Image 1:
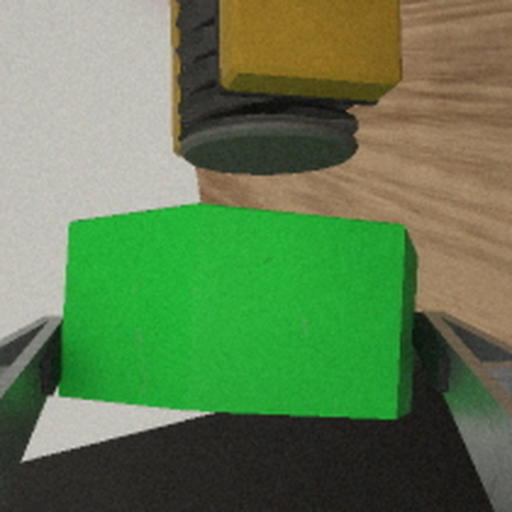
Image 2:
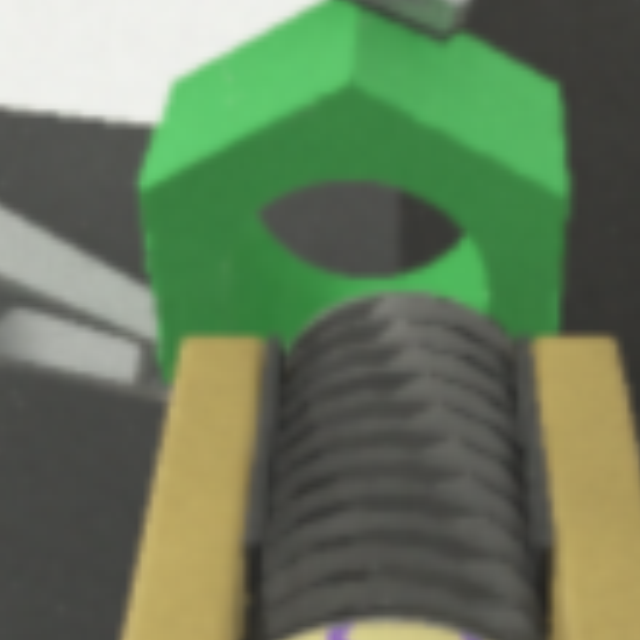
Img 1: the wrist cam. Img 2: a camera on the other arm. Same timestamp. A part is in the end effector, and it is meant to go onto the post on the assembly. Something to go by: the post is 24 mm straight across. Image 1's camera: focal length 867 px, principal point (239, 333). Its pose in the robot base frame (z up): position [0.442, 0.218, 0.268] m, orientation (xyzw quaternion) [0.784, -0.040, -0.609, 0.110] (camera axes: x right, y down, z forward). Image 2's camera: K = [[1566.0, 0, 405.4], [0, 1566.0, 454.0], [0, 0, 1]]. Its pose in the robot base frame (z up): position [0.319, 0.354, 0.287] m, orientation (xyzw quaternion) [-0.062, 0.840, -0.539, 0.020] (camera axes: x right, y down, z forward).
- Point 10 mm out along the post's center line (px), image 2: (406, 335)
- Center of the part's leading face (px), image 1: (253, 238)
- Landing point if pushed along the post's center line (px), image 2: (348, 362)
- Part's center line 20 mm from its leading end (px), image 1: (244, 401)
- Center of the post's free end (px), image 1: (268, 156)
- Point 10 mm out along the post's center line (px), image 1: (269, 233)
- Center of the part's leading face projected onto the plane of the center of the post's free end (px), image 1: (251, 146)
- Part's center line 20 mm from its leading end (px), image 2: (366, 182)
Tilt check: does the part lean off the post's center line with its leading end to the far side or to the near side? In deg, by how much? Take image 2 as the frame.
Far side, 4°
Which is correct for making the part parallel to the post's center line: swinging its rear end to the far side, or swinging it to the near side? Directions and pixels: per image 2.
Far side
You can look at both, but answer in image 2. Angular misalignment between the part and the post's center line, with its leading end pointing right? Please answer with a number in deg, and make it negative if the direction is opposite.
0
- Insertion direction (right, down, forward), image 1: [-0.01, -1.00, 0.04]
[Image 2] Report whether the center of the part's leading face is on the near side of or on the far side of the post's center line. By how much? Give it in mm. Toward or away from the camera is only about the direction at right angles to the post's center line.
Near side, 3.3 mm
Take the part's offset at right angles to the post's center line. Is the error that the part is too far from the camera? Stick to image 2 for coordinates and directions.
No
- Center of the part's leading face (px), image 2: (354, 294)
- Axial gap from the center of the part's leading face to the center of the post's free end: 11.4 mm
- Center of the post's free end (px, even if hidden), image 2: (404, 396)
